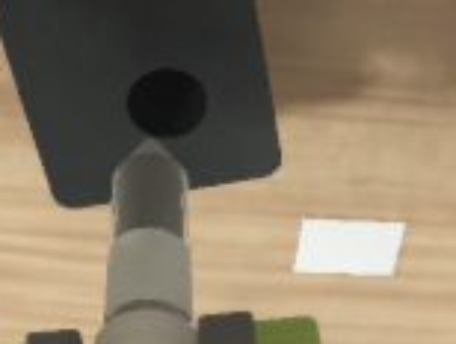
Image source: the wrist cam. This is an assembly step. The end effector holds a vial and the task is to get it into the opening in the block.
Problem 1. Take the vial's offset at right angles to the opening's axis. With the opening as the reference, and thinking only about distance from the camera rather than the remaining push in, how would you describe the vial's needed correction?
Further from the camera

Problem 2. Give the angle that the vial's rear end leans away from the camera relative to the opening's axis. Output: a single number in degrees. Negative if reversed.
0

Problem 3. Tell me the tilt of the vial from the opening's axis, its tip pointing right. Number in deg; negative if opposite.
0

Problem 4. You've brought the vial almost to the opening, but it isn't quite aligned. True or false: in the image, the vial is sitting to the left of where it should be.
True

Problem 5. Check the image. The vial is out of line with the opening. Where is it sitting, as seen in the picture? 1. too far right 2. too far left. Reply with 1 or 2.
2
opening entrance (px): [167, 104]
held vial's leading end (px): [150, 145]
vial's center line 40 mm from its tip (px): [148, 307]
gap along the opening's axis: 16 mm
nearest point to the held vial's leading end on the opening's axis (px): [168, 152]
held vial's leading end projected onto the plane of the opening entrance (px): [150, 98]
